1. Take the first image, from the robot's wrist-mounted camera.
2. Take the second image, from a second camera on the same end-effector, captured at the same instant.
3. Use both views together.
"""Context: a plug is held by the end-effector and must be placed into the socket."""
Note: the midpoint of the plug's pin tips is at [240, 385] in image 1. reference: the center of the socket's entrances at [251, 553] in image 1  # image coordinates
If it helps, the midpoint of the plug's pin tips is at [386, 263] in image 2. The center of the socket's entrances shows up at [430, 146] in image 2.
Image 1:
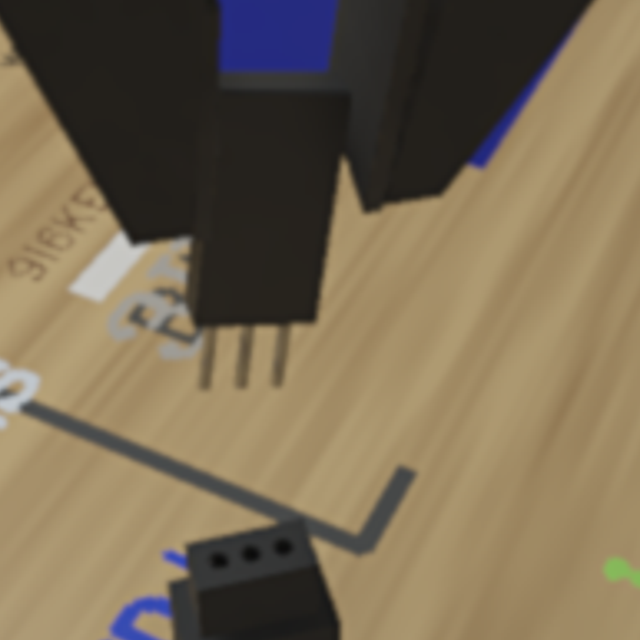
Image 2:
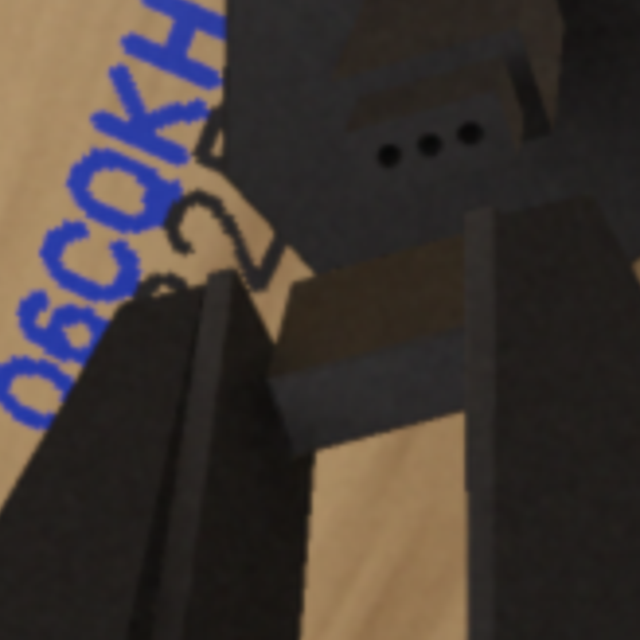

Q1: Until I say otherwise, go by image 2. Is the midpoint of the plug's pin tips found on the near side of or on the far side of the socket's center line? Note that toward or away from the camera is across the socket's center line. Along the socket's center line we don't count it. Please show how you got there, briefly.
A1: Image 2: tip at [386, 263], socket at [430, 146]
Image 1: tip at [240, 385], socket at [251, 553]
Let g be the gap along the axis, d the offset away from image 2's camera, and s the offset to the right in image 2
s ≈ -0.9 mm
In image 2 it looks 8.6 mm out along the axis: 0.38 g + 0.92 d + 0.01 s = 8.6
In image 1 it looks 15.4 mm out along the axis: 0.59 g - 0.76 d - 0.27 s = 15.4
Solving: g = 24.6 mm, d = -0.8 mm
Answer: near side

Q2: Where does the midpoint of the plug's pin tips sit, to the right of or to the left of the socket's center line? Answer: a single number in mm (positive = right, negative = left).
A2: -0.9

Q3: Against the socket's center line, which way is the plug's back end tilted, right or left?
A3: right

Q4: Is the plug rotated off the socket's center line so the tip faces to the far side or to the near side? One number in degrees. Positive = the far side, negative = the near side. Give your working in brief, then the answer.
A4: If it were straight, the plug would be seen about 26° from end-on
It's seen about 12° from end-on
Its back end leans 26 - 12 = 14° to the near side, so its tip points to the far side
Answer: 14

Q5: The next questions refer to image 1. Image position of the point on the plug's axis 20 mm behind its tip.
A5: [264, 197]

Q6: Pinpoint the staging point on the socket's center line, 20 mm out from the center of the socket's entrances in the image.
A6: [247, 427]

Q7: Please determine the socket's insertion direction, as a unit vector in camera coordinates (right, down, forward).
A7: [0.04, 0.76, 0.65]

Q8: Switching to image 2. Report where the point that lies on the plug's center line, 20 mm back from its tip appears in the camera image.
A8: [385, 337]

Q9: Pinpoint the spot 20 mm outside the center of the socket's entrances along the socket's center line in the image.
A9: [403, 248]

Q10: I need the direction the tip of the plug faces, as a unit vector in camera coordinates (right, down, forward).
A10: [0.09, -0.19, 0.98]

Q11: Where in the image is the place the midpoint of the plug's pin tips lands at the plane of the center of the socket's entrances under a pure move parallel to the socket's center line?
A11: [422, 134]

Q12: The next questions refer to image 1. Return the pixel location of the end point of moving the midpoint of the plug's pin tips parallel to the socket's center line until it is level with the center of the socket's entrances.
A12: [246, 545]

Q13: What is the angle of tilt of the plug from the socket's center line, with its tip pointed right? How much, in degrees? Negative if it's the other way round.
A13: -8

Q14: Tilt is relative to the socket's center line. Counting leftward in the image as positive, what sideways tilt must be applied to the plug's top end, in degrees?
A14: 8°
